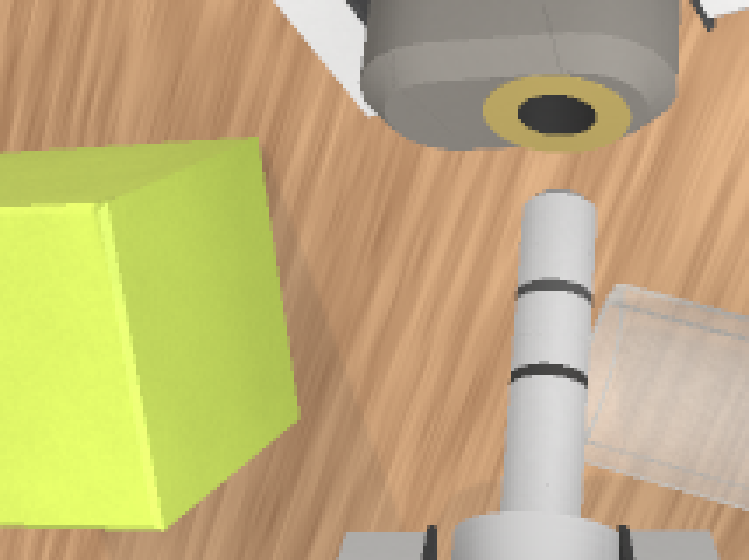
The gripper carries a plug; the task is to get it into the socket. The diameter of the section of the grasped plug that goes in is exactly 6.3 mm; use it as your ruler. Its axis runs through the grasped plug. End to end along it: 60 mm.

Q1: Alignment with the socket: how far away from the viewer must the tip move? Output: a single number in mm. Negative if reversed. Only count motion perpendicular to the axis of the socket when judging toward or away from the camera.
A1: -3.9
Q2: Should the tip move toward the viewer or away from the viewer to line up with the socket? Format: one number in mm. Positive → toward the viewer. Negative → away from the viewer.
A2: 3.9
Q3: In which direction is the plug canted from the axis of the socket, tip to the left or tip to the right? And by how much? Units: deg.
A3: 0°
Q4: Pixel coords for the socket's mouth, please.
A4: (557,115)
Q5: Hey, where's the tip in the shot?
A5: (560,201)
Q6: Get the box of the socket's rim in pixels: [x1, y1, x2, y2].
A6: [517, 93, 597, 135]
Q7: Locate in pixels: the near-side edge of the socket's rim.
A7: (558,93)
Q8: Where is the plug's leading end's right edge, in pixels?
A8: (586,202)
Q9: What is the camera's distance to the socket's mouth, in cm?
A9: 14.4 cm
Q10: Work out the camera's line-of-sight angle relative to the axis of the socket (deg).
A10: 59°
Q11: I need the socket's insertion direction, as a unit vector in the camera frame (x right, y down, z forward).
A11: [0.07, -0.90, 0.44]
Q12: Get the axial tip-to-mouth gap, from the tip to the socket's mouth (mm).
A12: 6.2 mm
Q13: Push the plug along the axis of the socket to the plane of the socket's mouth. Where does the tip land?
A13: (564,138)
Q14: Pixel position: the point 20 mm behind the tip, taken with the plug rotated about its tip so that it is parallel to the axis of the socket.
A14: (545,419)
